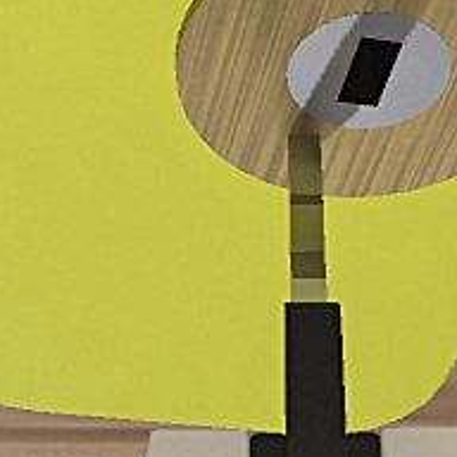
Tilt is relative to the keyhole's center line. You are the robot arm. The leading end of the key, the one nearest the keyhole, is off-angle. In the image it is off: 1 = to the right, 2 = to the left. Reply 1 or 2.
1
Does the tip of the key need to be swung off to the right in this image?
No.
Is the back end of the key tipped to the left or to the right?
left
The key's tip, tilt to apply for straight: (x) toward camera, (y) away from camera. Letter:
x
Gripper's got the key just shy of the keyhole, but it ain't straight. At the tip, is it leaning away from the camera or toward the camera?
Away
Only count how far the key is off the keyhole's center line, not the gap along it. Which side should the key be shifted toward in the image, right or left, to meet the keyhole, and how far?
Right, 5.3 mm
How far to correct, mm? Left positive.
-5.3 mm
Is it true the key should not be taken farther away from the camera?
Yes
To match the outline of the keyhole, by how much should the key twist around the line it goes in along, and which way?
Clockwise, 14°.
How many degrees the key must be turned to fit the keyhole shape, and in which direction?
14° clockwise
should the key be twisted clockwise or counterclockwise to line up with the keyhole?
clockwise
